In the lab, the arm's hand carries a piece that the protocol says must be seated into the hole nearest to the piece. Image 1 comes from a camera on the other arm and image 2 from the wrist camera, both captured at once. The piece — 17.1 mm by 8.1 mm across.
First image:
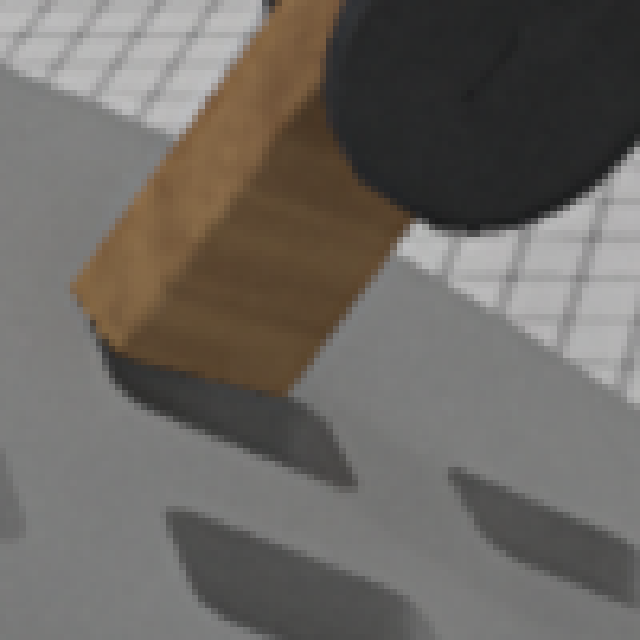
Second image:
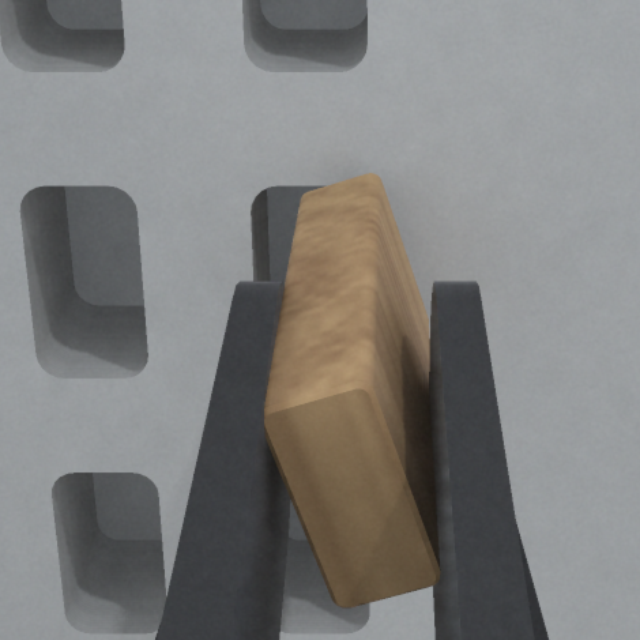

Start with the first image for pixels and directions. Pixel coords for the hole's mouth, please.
(225, 404)
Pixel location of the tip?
(178, 345)
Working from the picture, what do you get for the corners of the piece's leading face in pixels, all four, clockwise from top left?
(61, 284), (236, 331), (290, 403), (115, 359)
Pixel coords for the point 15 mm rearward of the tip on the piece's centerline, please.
(309, 168)
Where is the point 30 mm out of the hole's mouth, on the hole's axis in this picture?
(482, 38)
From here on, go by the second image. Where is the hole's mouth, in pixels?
(311, 285)
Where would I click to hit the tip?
(365, 261)
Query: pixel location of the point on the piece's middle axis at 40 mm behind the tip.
(354, 465)
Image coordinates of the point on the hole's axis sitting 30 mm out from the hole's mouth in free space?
(294, 424)
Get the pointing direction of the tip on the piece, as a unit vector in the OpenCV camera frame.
[0.01, -0.44, 0.90]
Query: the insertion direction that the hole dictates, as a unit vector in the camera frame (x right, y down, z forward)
[0.00, -0.42, 0.91]
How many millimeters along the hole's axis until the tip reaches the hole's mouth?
0.3 mm
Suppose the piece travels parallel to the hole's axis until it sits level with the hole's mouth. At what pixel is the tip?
(365, 260)
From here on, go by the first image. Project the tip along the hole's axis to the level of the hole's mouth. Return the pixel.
(176, 348)
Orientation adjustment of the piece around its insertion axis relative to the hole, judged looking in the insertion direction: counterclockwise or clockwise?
clockwise
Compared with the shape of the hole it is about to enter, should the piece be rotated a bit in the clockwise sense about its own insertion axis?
Yes
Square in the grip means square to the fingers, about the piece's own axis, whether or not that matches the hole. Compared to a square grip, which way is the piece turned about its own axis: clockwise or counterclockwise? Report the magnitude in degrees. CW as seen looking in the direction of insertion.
Counterclockwise, 18°
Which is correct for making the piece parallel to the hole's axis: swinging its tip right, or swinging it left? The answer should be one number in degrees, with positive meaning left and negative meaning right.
-1
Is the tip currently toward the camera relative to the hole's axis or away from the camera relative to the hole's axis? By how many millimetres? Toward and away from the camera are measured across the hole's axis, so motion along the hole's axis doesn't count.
Away, 3.4 mm
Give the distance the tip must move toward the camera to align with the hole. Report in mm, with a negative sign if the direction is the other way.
3.4
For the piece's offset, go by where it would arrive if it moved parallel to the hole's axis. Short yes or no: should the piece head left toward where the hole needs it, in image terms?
No
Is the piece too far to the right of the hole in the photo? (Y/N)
N
